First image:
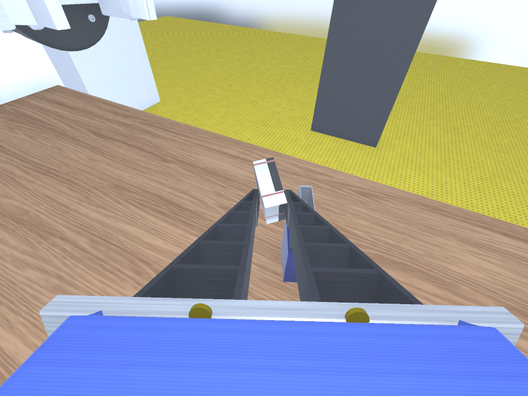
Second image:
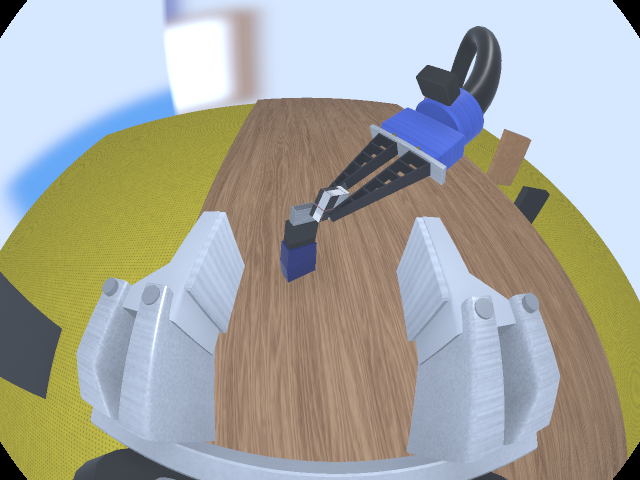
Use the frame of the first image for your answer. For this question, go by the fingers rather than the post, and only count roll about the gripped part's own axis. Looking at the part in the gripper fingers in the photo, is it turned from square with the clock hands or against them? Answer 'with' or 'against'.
against
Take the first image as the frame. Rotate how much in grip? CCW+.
-15°
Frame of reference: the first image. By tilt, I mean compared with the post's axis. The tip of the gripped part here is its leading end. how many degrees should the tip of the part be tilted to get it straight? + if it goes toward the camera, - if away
+12°
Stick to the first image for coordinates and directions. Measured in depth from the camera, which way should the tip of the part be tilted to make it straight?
Toward the camera
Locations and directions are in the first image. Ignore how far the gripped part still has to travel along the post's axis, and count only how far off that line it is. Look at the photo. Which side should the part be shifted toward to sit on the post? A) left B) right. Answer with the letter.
B
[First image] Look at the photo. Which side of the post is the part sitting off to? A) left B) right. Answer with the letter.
A
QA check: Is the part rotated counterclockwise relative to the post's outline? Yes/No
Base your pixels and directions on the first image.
Yes
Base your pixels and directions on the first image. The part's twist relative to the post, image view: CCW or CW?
CCW
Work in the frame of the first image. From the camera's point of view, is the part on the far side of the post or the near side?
The near side
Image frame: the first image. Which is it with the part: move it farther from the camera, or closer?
Move it farther from the camera, 10.3 mm.
